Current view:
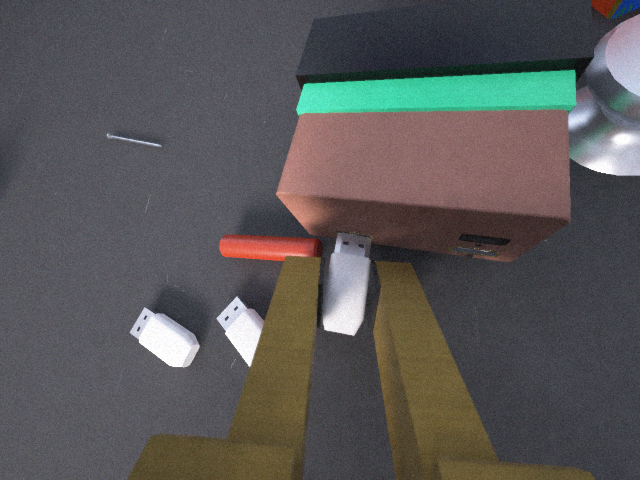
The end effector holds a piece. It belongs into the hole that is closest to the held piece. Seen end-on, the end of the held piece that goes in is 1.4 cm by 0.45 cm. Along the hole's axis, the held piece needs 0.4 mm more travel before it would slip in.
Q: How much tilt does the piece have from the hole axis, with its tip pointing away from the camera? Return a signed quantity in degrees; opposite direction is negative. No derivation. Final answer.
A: 0
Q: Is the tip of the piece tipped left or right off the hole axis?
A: Left
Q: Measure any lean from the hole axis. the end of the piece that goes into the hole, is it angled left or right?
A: left
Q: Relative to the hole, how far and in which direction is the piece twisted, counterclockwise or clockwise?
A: It's twisted 15° clockwise.
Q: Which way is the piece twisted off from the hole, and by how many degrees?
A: Clockwise, 15°
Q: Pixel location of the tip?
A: (354, 236)
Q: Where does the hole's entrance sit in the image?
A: (353, 235)
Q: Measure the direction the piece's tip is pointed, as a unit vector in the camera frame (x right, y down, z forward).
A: [0.18, -0.94, 0.28]
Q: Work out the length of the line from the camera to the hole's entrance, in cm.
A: 11.4 cm
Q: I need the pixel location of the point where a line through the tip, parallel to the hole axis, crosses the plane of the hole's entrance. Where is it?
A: (354, 235)
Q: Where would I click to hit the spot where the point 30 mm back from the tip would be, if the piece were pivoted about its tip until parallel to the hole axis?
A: (339, 309)
